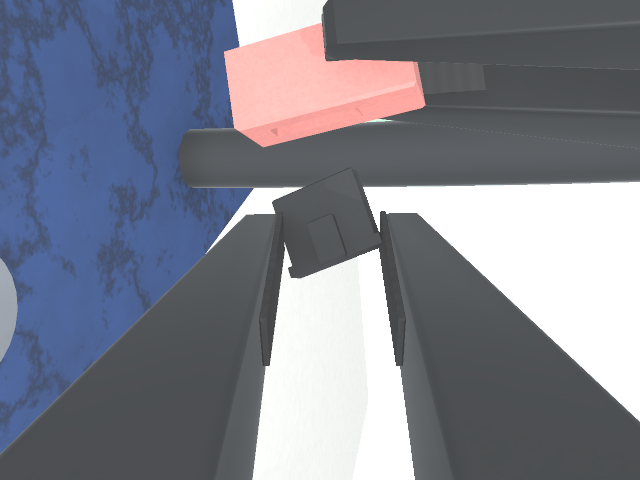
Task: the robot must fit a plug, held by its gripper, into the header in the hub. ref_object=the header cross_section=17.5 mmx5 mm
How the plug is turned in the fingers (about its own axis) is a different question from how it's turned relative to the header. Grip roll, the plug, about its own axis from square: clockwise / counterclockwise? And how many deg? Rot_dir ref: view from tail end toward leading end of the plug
Counterclockwise, 20°

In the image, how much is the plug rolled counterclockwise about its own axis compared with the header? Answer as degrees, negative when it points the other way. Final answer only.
3

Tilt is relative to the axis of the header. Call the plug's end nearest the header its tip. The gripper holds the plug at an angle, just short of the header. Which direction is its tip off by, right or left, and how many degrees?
Left, 10 degrees

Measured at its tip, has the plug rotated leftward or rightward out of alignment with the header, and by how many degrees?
Leftward, 10°

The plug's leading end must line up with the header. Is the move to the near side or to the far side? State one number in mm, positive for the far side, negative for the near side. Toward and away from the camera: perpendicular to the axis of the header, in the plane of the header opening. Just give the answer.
-1.7

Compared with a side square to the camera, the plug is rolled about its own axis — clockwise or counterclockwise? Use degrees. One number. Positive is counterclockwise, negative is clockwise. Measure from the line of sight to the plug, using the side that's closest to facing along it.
16

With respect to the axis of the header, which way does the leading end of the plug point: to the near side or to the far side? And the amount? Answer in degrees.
Far side, 2°

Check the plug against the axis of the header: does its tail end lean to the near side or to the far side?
Near side

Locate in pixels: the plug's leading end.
(314, 186)

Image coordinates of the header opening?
(316, 122)

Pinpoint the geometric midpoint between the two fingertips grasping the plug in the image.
(331, 230)

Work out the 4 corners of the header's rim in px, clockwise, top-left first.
(269, 129), (357, 107), (363, 115), (278, 136)

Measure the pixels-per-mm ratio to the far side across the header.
1.8

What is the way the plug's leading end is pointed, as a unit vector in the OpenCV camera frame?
[-0.31, -0.93, 0.20]

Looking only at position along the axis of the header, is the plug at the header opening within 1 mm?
No

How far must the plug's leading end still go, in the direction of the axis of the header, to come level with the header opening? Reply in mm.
11.7 mm

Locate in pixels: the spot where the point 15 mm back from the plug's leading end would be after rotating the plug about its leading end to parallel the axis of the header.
(326, 263)

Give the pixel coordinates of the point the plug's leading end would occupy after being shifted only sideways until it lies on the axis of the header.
(325, 182)
